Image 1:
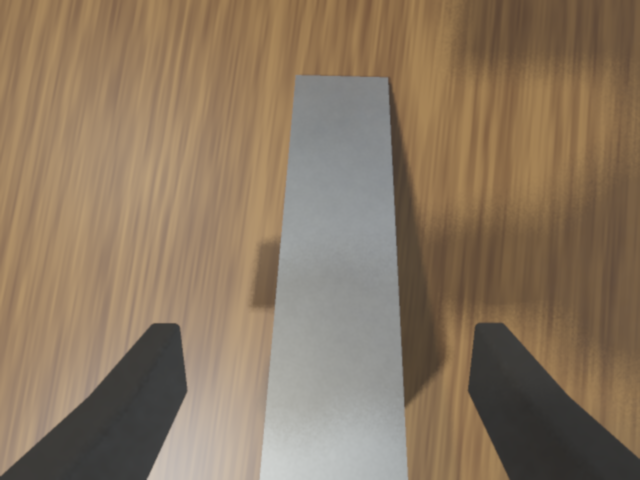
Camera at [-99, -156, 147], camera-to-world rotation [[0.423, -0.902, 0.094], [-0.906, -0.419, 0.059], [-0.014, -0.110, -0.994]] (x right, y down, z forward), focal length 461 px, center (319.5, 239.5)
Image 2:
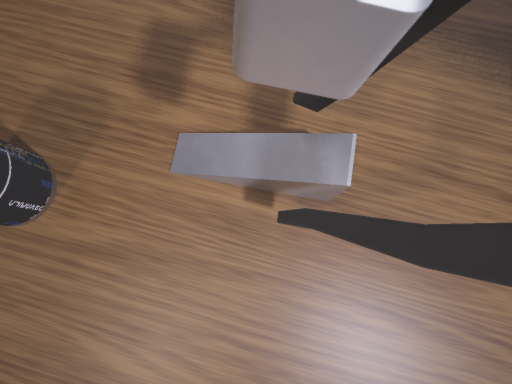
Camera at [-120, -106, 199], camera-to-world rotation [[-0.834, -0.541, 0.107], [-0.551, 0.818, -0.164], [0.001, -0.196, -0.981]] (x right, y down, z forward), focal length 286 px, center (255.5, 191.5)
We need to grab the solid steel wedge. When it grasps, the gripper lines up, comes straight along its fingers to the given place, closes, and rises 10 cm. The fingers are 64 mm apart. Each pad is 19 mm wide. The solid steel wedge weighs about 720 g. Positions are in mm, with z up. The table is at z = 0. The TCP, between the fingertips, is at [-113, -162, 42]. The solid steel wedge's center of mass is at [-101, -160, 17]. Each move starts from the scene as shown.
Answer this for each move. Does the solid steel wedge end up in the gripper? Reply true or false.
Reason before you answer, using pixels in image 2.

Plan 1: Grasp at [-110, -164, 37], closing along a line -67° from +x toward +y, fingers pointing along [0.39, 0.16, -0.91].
Open fingertips: [287, 210] and [304, 108]
Their height above the table: 37 mm
Way in: clear.
The fingers overlap it by 11 mm from their tips.
Width at the pads: 29 mm
Once gripped, the pads press on it head-on.
Weight: about 720 g
Center of mass: [277, 164]
The pads can hold that.
Answer: true

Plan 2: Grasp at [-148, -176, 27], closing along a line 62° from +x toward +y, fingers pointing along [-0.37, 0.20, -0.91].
Open fingertips: [310, 202] and [398, 154]
Their height above the table: 27 mm
Way in: a finger hits the solid steel wedge at [300, 175].
Answer: false

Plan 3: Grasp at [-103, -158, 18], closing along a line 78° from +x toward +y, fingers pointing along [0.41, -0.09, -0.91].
Open fingertips: [242, 201] and [310, 134]
Their height above the table: 18 mm
Way in: a finger hits the solid steel wedge at [355, 140].
Answer: false

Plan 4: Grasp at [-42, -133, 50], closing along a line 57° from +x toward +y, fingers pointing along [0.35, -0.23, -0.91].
Open fingertips: [111, 151] and [219, 108]
Their height above the table: 50 mm
Way in: clear.
Between the pads: nothing. They close 39 mm short of it.
Answer: false

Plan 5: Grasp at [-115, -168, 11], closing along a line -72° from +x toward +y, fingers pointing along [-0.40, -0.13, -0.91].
Open fingertips: [288, 213] and [310, 126]
Their height above the table: 11 mm
Way in: clear.
The fingers overlap it by 28 mm from their tips.
Width at the pads: 31 mm
Once gripped, the pads press on it head-on.
Weight: about 720 g
Center of mass: [277, 164]
The pads can hold that.
Answer: true

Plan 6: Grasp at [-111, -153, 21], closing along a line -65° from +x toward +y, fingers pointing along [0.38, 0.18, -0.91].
Open fingertips: [278, 228] and [291, 133]
Their height above the table: 21 mm
Way in: clear.
The fingers overlap it by 33 mm from their tips.
Width at the pads: 30 mm
Once gripped, the pads press on it head-on.
Weight: about 720 g
Center of mass: [277, 164]
The pads can hold that.
Answer: true
